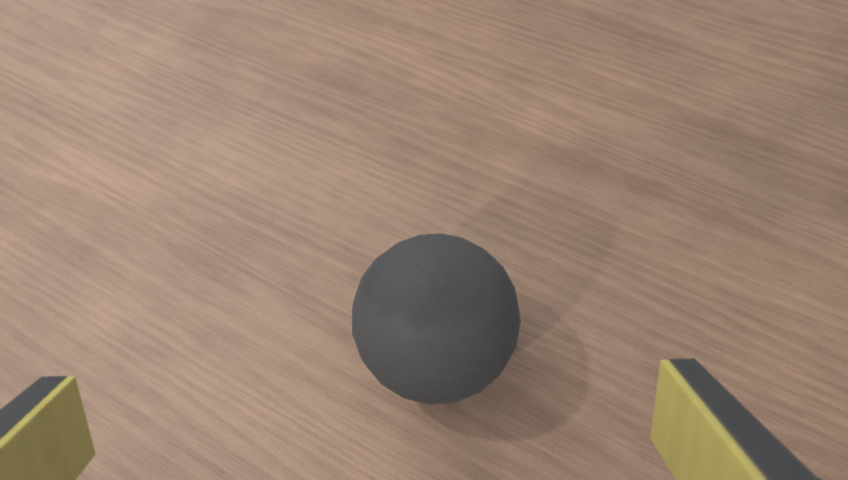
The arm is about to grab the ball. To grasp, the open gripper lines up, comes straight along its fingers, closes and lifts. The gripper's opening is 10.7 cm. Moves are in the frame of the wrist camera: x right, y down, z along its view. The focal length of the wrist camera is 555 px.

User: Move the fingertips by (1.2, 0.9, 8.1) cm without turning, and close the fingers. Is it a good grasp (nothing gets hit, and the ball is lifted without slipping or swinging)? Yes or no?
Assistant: Yes

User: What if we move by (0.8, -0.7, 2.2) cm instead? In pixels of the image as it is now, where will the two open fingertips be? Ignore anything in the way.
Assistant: (181, 352) and (650, 339)
